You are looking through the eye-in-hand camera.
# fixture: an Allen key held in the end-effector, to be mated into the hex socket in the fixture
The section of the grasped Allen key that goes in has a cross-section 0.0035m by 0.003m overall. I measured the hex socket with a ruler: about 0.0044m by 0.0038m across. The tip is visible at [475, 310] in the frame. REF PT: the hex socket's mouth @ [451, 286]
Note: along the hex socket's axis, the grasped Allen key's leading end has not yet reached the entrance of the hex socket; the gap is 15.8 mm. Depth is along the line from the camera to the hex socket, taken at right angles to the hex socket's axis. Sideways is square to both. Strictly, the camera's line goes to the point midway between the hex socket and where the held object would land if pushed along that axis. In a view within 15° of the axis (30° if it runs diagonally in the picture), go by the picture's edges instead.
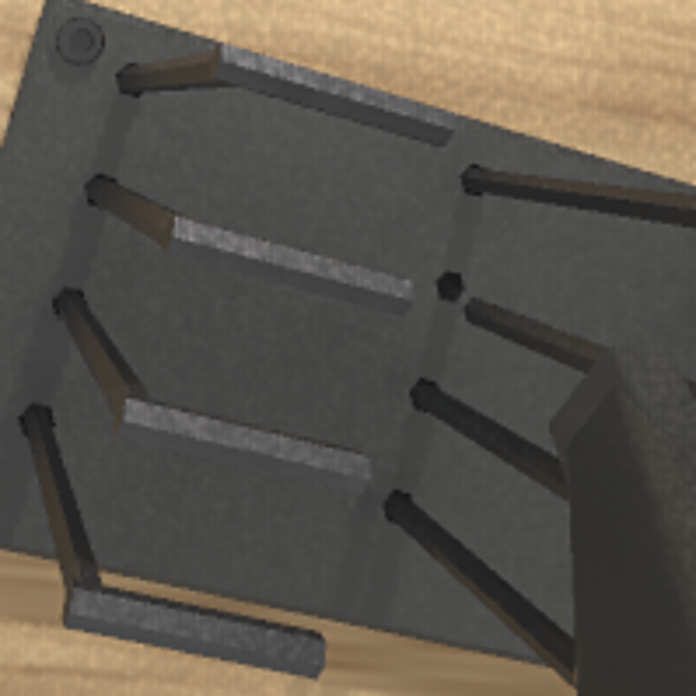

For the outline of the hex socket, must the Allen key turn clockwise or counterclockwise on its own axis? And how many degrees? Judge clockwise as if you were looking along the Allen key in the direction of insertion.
Unclear from this view: somewhere between 23 degrees clockwise and 11 degrees counterclockwise. A closer look or another angle would help.
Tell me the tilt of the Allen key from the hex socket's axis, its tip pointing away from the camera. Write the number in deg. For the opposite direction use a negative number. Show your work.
Tip at [475, 310]
20 mm back along its center line: [561, 346]
If it were straight, that would be at [566, 346]
The difference has a component of 4.3 px toward the camera
At about 8.92 px/mm, that's 4.3 / 8.92 = 0.5 mm
Its tail end leans asin(0.5 / 20) = 1° that way, so its tip points away from the camera
=> 1
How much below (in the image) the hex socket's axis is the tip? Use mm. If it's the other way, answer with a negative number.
1.8
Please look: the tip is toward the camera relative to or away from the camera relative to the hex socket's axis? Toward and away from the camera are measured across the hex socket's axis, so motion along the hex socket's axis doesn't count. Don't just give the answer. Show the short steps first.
Tip at [475, 310], hex socket at [451, 286]
Gap along the axis ≈ 15.8 mm
Pushed straight in, it lands at [420, 289]
Its miss has a component of 28.5 px toward the camera
Scale that way ≈ 6.94 px/mm
Offset = 28.5 / 6.94 = 4.1 mm
=> toward
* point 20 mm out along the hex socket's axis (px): [526, 313]
